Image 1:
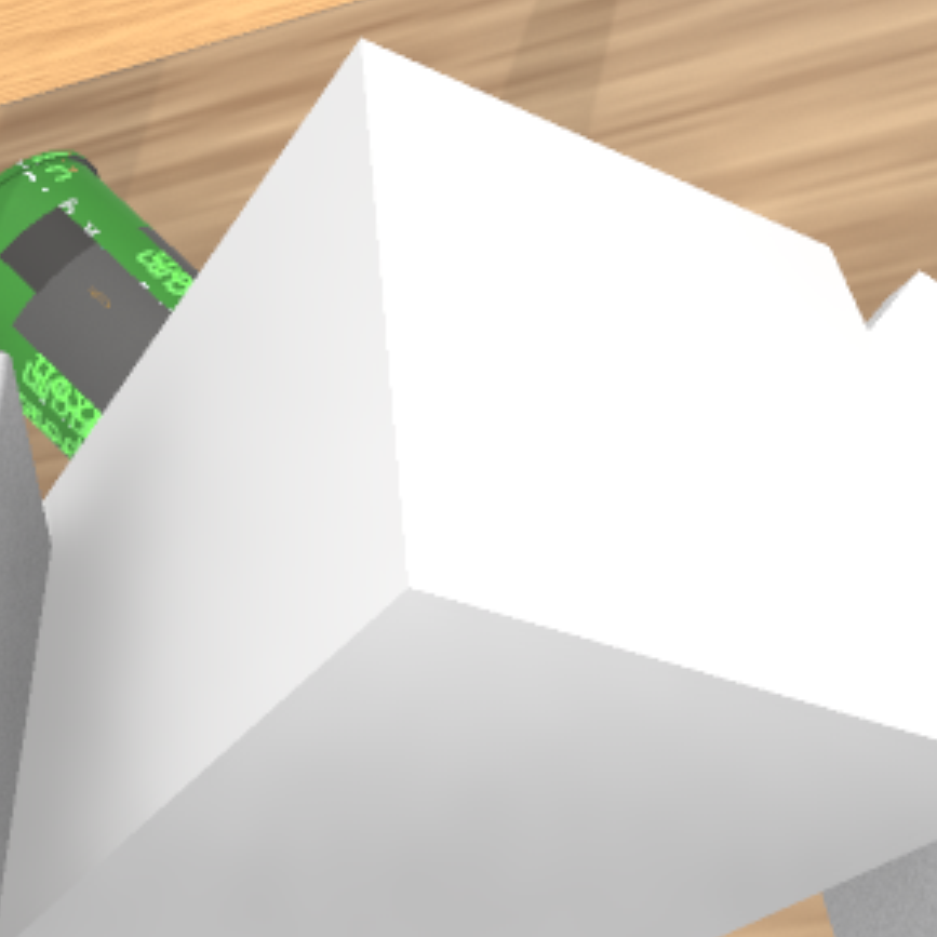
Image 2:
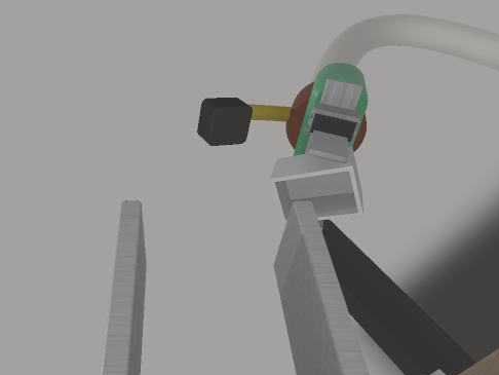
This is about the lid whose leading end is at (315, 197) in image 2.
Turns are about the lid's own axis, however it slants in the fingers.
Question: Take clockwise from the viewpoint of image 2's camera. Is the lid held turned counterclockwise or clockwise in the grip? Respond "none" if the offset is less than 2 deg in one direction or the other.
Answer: counterclockwise
